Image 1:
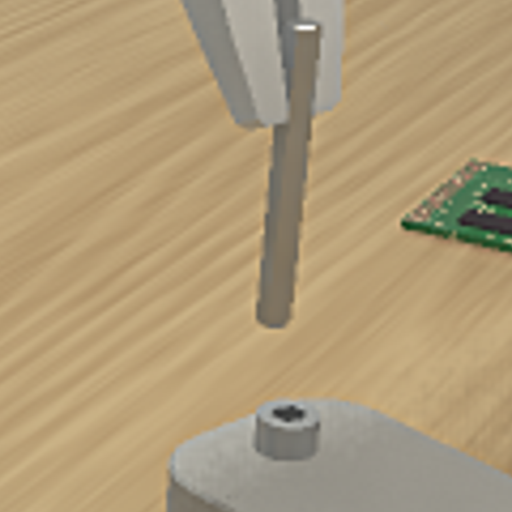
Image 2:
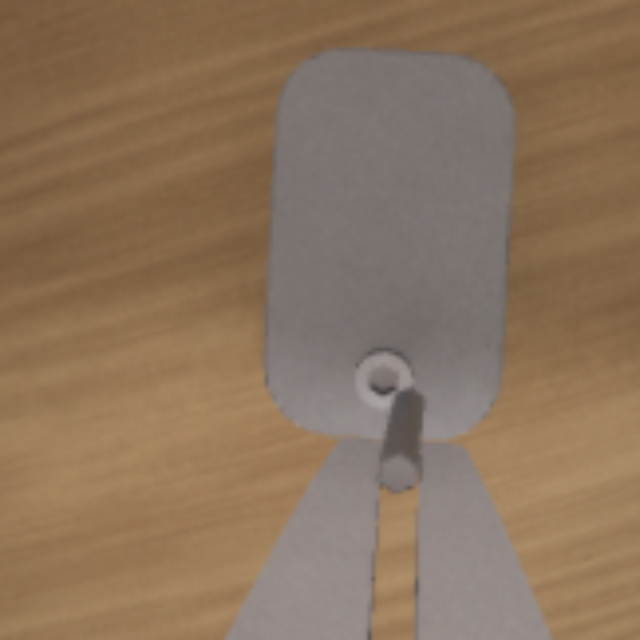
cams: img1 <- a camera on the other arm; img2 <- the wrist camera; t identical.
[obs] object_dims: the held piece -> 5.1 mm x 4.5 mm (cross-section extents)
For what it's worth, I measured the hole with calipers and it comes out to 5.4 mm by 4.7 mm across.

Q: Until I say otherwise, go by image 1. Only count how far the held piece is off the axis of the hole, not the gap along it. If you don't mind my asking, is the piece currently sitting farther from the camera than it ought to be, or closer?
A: closer
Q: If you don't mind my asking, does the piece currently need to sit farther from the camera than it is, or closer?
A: farther
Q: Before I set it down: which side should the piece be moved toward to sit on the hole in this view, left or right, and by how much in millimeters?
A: Right, 3.3 millimeters
